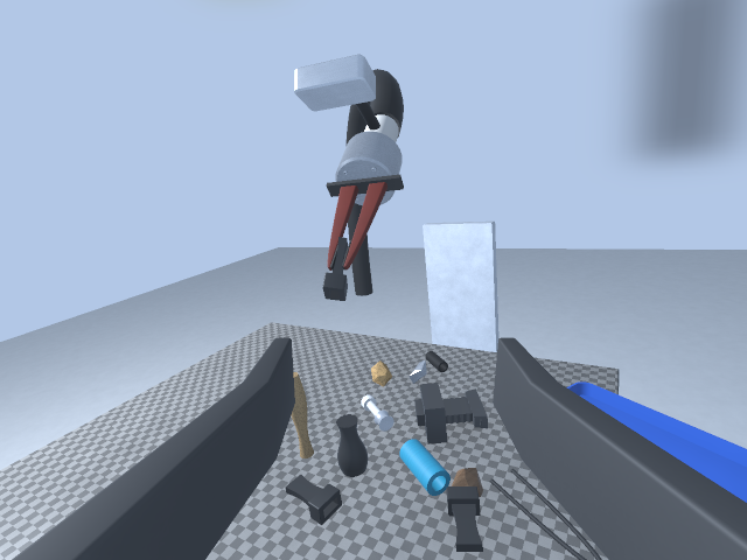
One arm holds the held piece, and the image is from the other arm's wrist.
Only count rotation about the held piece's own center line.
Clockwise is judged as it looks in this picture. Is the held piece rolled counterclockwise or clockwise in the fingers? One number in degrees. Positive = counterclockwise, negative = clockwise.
-19

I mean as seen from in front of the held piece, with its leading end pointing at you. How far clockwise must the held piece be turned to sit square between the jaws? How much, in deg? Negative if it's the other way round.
-19

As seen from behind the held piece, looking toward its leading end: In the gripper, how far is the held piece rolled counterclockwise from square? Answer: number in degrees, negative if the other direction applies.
19
